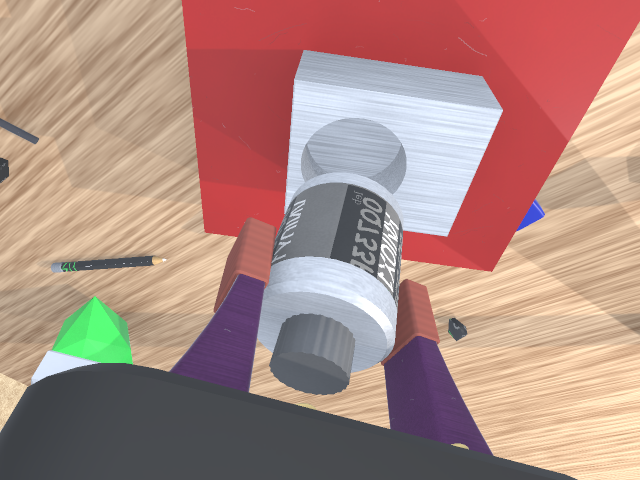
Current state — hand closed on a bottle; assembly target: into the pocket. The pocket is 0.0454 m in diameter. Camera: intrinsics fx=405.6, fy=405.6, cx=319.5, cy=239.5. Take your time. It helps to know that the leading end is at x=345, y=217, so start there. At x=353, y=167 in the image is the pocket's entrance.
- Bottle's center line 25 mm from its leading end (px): x=334, y=264
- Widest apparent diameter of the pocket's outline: 106 px
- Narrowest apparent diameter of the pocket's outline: 91 px
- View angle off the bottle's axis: 41°
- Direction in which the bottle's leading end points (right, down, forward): [0.20, -0.67, 0.71]
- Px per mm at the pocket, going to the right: 2.3
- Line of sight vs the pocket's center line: 32°
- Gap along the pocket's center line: 29 mm
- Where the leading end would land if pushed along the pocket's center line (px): x=347, y=175

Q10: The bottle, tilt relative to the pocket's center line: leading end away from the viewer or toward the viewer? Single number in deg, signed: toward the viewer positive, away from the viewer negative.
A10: 1

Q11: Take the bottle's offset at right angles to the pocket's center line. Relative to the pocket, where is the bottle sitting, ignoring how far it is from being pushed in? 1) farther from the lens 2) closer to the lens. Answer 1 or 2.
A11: 1

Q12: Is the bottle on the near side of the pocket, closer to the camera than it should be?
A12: No

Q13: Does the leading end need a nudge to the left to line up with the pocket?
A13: No

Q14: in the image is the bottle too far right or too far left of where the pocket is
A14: too far left

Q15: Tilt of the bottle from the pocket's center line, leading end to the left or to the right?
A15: Right

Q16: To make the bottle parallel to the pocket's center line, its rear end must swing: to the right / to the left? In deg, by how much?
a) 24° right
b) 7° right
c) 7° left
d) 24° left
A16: b
